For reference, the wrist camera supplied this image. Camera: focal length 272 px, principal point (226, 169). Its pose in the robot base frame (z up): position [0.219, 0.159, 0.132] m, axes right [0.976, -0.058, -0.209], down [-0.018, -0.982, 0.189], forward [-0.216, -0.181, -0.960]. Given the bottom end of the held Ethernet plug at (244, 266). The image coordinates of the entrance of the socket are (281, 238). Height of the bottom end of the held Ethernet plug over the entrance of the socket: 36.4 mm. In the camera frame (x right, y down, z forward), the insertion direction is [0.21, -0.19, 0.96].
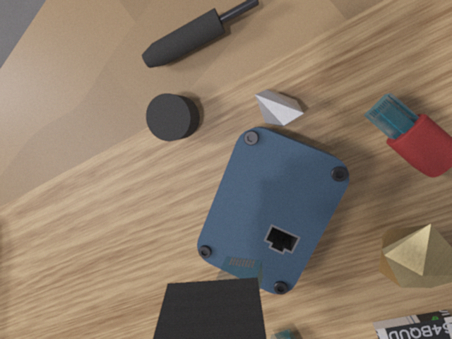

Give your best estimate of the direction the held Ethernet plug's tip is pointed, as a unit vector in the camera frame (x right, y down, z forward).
[0.30, -0.37, 0.88]
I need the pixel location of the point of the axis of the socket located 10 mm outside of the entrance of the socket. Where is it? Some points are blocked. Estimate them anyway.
(281, 249)
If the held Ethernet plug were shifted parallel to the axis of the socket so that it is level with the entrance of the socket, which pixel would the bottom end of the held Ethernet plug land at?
(256, 223)
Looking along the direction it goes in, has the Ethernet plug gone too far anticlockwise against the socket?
Yes
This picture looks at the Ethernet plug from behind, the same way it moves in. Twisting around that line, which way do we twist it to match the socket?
Clockwise.
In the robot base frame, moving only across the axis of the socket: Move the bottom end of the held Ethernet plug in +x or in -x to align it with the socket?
+x
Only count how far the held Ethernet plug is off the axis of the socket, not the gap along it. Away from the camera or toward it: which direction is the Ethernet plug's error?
Toward the camera.
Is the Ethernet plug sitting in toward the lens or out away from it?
in
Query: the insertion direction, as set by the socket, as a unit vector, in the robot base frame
[0.00, 0.00, -1.00]
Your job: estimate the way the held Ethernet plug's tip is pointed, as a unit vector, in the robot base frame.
[0.11, 0.19, -0.98]
